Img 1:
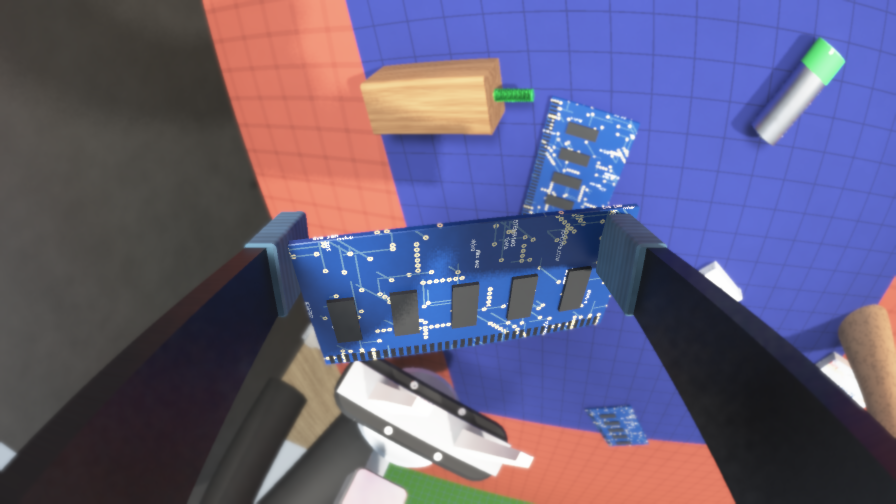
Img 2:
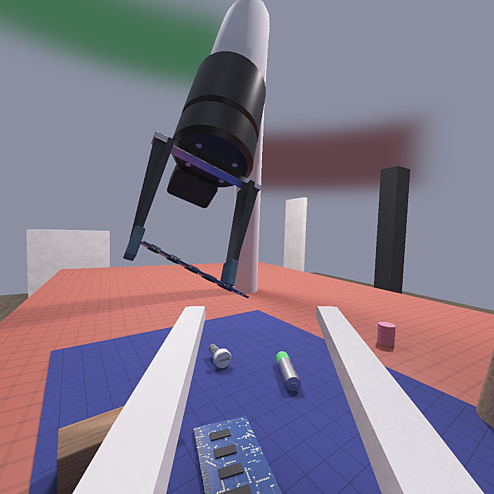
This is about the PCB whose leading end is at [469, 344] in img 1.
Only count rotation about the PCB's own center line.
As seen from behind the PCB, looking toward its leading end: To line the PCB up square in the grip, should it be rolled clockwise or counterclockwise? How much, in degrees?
clockwise, 10°
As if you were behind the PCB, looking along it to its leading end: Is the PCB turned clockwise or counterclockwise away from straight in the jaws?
counterclockwise
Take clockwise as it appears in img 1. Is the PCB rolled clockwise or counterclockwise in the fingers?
counterclockwise
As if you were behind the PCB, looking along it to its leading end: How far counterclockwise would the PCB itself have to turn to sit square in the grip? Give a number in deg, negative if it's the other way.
-10
